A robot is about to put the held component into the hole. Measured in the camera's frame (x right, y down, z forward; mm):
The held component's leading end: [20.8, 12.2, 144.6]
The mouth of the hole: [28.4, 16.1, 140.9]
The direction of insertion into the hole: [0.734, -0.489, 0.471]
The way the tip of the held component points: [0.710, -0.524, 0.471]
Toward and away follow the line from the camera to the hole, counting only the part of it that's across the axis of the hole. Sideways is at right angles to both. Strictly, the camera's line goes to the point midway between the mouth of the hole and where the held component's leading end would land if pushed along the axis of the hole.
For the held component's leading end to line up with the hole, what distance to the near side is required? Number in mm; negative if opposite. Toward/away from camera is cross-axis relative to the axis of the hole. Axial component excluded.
+3.5
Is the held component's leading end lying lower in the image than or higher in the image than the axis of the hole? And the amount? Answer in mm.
Higher, 8.4 mm
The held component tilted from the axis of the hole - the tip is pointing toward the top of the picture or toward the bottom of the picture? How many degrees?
Up, 2 degrees
